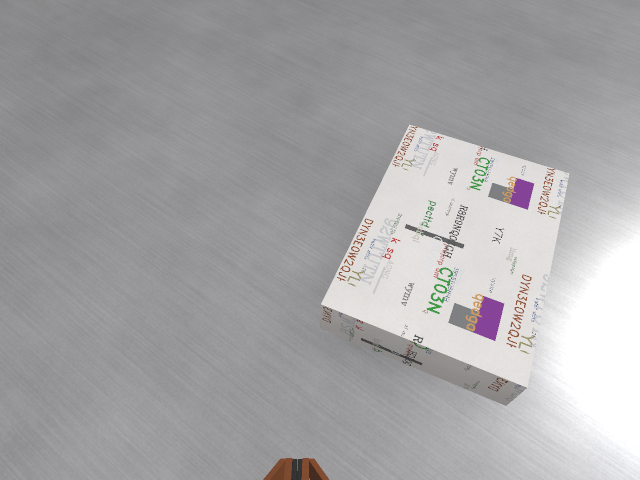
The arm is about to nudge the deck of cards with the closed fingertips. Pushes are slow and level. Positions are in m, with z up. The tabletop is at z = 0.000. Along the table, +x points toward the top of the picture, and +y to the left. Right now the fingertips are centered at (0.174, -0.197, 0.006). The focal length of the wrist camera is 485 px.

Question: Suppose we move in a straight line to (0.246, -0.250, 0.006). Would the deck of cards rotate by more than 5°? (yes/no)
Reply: no
